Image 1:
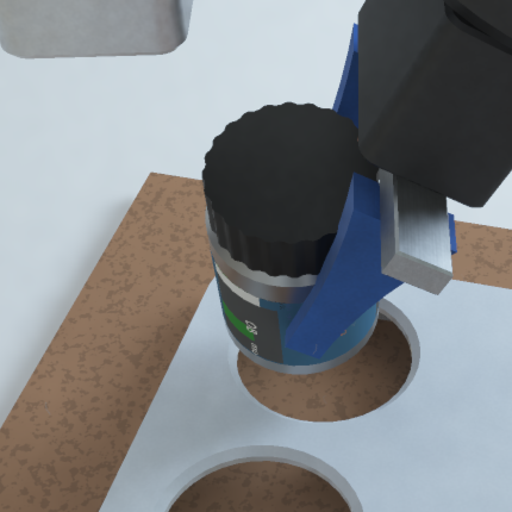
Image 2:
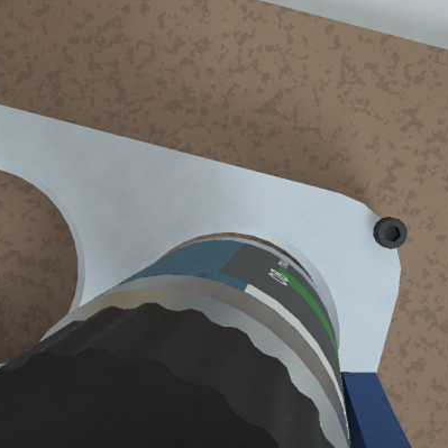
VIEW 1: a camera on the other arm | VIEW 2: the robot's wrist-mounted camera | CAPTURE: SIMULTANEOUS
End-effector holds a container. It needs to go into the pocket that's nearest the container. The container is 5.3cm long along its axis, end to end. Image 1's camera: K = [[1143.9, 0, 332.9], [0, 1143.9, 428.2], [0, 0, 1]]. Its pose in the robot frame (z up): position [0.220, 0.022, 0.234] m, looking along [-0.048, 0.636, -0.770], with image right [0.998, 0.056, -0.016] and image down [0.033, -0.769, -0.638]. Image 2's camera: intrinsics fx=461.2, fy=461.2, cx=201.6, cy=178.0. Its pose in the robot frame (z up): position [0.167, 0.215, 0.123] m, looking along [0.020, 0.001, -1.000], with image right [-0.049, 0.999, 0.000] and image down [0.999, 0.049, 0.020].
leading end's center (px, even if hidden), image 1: (301, 310)
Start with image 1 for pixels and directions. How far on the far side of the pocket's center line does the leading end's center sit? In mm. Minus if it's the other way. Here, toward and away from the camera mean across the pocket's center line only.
0.0
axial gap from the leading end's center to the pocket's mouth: 14.3 mm
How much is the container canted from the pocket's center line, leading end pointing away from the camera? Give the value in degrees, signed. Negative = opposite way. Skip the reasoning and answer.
14
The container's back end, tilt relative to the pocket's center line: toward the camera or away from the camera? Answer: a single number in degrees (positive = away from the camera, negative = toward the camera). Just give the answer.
-14
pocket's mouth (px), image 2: (227, 336)
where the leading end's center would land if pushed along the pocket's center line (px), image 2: (226, 312)
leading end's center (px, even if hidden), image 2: (230, 336)
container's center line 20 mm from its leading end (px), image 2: (206, 385)
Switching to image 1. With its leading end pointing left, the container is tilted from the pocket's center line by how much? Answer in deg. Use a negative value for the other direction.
-1
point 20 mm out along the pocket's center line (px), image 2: (233, 377)
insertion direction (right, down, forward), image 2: [0.00, -0.02, 1.00]
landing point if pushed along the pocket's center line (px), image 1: (303, 350)
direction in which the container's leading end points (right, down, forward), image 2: [0.23, -0.02, 0.97]
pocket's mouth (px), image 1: (324, 350)
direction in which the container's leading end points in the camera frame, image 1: [0.02, 0.44, 0.90]
